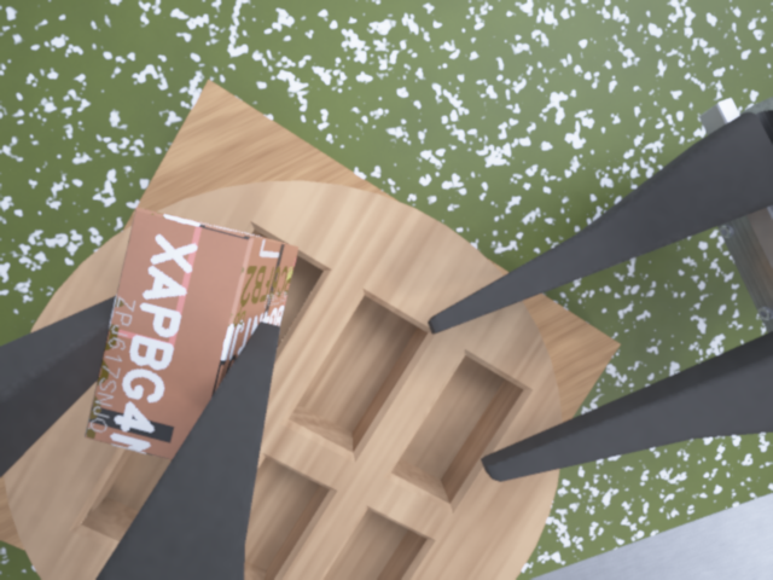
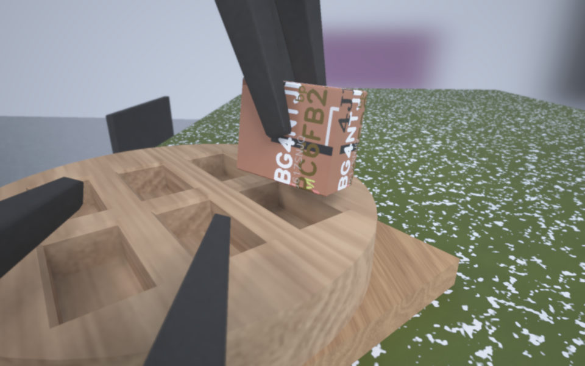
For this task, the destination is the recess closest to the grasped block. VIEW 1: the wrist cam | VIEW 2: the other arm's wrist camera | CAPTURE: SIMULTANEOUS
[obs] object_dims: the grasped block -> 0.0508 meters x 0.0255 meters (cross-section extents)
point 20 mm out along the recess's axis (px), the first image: (235, 329)
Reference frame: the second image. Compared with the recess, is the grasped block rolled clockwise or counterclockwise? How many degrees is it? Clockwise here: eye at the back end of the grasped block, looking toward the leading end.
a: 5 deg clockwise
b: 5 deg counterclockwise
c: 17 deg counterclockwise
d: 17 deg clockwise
c
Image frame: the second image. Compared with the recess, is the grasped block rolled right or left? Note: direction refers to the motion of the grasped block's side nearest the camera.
right
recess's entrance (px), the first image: (249, 316)
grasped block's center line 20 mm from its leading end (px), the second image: (297, 136)
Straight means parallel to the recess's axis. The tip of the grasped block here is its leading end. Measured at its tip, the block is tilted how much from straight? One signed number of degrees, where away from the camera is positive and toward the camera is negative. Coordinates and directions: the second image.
-5°
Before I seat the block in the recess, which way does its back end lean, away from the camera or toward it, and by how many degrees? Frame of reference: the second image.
Away from the camera, by 5 degrees.
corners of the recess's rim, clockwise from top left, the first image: (252, 229), (323, 271), (246, 399), (174, 362)
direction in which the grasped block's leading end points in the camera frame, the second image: [-0.11, 0.95, 0.29]
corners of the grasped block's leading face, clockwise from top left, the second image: (238, 169), (268, 162), (349, 186), (324, 196)
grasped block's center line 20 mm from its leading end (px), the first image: (213, 324)
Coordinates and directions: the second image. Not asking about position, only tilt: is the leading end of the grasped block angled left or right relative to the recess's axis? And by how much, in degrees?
left, 6 deg
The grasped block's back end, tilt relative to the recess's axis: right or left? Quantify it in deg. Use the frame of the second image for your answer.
right, 6 deg
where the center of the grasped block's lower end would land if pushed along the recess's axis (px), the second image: (292, 198)
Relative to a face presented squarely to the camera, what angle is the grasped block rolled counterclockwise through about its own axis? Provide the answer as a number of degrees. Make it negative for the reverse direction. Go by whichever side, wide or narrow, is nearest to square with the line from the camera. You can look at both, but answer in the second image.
-33
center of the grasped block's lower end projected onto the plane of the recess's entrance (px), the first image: (248, 309)
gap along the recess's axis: 11.3 mm
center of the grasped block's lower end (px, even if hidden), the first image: (240, 315)
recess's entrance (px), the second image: (287, 198)
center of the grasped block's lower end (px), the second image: (292, 177)
